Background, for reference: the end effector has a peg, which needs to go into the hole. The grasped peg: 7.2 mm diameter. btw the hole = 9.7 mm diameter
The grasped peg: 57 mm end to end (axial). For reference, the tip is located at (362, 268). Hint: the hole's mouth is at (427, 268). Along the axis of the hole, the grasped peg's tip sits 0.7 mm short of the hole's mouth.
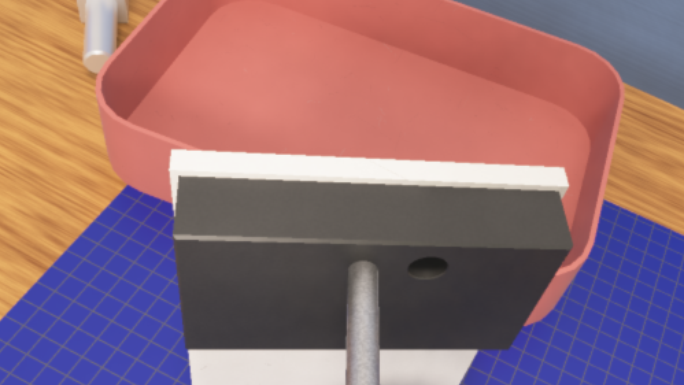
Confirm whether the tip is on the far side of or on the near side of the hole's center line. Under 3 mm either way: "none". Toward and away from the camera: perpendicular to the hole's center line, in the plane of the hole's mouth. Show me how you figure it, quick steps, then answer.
Tip at (362, 268), hole at (427, 268)
Gap along the axis ≈ 0.7 mm
Pushed straight in, it lands at (362, 266)
Its miss has a component of 8.6 px to the near side
Scale that way ≈ 2.2 px/mm
Offset = 8.6 / 2.2 = 3.9 mm
Answer: near side
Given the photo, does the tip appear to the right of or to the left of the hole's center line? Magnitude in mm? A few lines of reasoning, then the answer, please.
Tip at (362, 268), hole at (427, 268)
Gap along the axis ≈ 0.7 mm
Pushed straight in, it lands at (362, 266)
Its miss has a component of 64.7 px left
Scale that way ≈ 4.11 px/mm
Offset = 64.7 / 4.11 = 15.7 mm
Answer: 15.7 mm left
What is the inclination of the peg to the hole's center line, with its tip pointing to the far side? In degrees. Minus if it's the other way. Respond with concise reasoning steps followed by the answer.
If it were straight, the peg would be seen about 58° from end-on
It's seen about 47° from end-on
Its rear end leans 58 - 47 = 11° to the near side, so its tip points to the far side
Answer: 11
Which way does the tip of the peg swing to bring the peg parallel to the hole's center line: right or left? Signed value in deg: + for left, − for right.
2
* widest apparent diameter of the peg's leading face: 23 px
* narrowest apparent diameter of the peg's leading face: 16 px
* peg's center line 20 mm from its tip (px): (362, 334)
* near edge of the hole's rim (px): (427, 257)
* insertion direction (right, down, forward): [-0.08, -0.81, 0.58]
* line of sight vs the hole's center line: 58 degrees
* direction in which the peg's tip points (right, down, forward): [-0.02, -0.69, 0.72]
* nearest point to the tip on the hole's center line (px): (428, 270)
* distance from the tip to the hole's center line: 16.2 mm
